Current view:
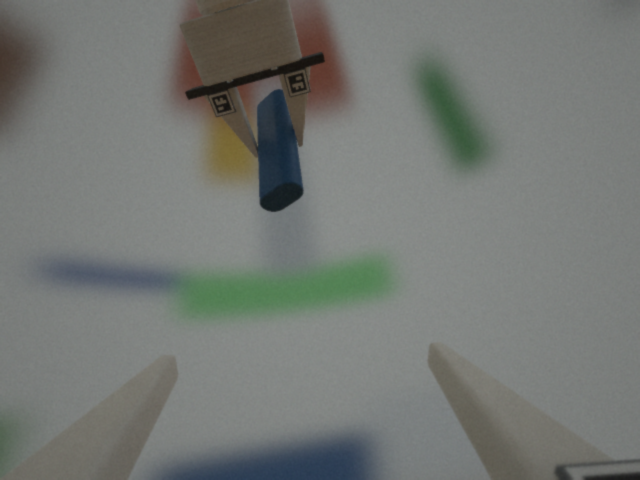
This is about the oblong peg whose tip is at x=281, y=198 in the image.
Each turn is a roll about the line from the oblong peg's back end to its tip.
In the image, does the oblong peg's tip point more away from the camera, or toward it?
toward
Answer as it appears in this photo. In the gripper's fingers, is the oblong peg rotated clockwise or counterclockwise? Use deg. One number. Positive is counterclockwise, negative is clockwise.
26
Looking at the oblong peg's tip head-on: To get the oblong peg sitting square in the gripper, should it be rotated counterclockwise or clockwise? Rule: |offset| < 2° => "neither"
clockwise
